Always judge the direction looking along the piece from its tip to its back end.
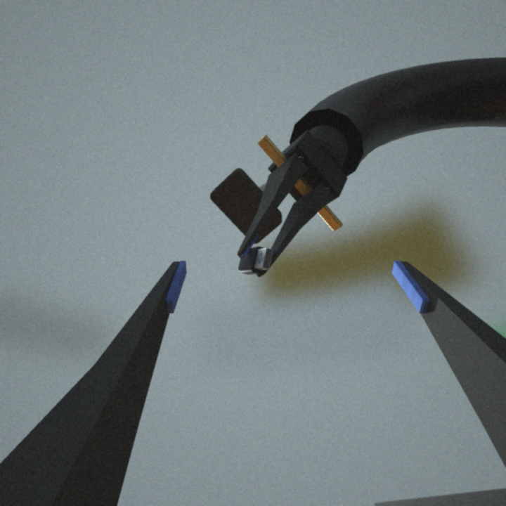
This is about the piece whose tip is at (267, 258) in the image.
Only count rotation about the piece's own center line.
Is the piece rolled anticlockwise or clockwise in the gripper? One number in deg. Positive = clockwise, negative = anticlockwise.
-29
